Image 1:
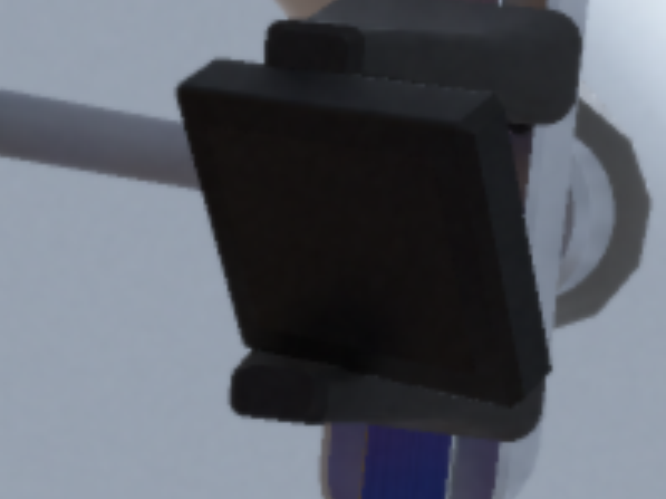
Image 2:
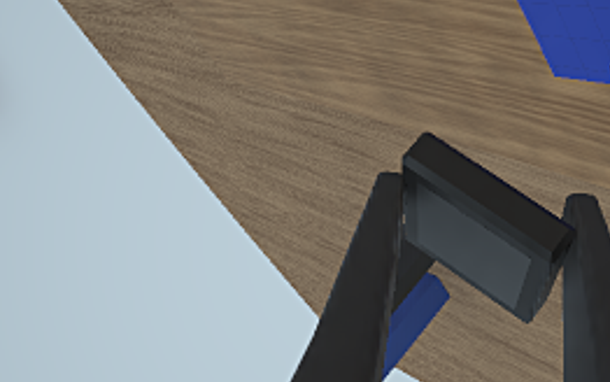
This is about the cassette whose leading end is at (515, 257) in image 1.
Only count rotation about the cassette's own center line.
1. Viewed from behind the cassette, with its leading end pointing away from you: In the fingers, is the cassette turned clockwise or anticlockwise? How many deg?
clockwise, 31°
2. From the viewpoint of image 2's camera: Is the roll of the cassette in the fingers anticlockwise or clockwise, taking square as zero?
clockwise
